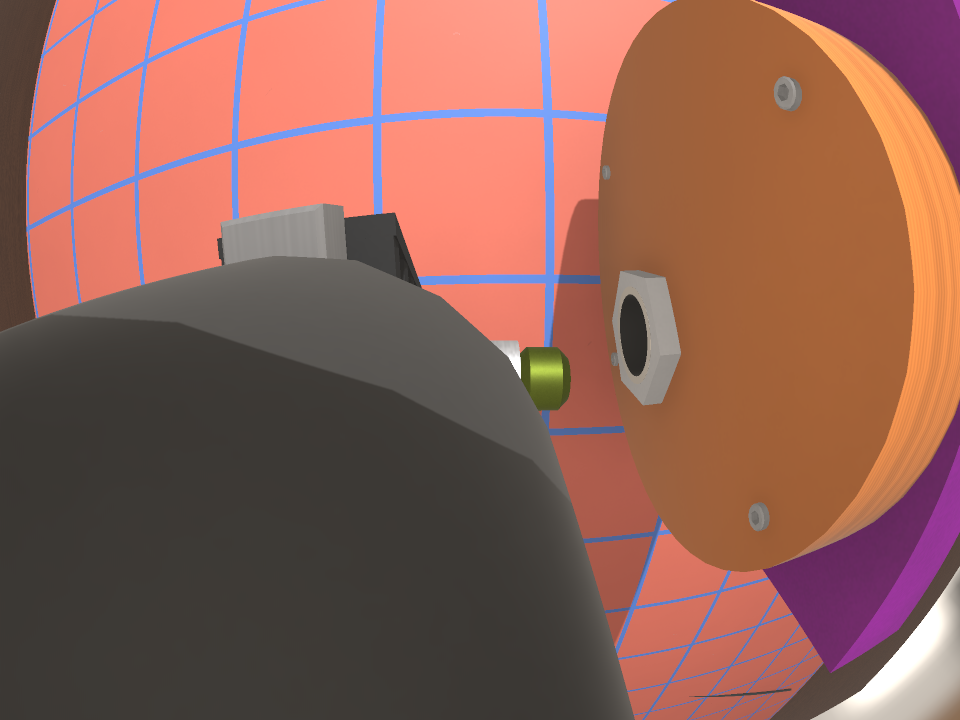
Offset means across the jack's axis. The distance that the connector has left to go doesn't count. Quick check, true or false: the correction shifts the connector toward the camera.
True

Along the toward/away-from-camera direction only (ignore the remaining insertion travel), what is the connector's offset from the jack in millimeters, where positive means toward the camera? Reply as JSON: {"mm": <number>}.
{"mm": -26}

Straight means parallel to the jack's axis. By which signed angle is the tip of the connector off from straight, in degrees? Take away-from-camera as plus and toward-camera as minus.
+3°

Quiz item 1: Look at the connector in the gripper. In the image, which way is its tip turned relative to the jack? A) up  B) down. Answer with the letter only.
B

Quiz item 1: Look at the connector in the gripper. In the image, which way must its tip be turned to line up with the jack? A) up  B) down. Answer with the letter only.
A

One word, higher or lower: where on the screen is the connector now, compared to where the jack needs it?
lower
